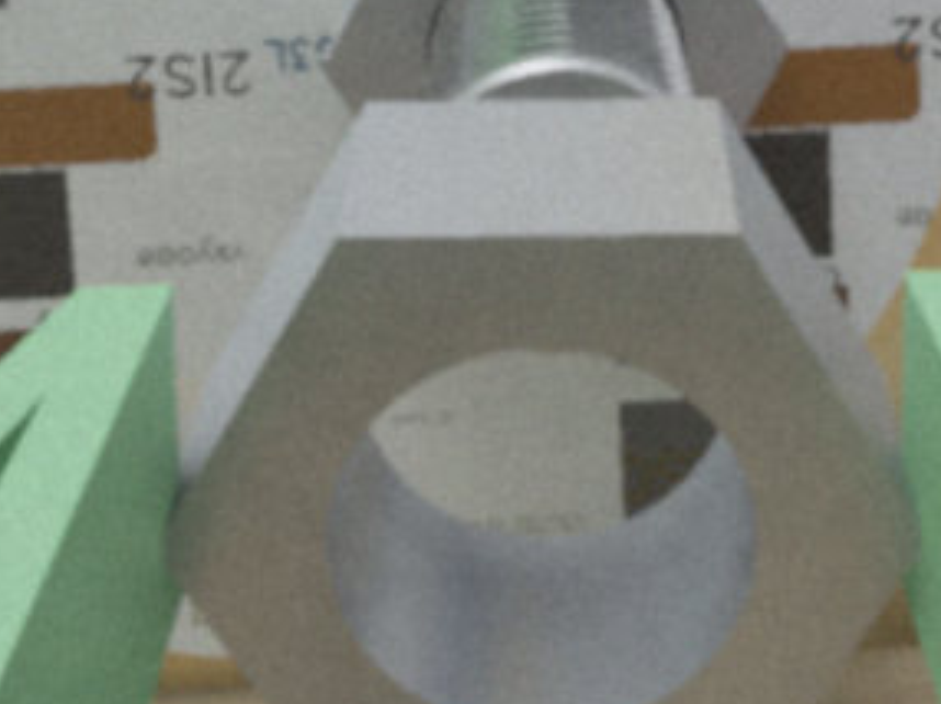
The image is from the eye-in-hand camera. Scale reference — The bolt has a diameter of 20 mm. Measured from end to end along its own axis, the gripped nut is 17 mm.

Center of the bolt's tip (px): (562, 210)
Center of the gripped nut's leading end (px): (545, 371)
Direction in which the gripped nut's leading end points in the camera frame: [-0.02, -0.25, 0.97]
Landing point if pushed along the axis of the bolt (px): (543, 263)
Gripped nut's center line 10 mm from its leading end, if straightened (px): (546, 447)
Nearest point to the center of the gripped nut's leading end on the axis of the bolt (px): (566, 311)

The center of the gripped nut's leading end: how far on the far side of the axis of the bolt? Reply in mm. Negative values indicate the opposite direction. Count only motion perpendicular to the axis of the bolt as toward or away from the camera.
3.4

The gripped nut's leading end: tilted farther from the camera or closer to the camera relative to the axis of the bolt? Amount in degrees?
6.3° closer

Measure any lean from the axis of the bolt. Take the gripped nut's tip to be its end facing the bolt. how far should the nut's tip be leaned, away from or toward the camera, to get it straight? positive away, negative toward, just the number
+6.3°
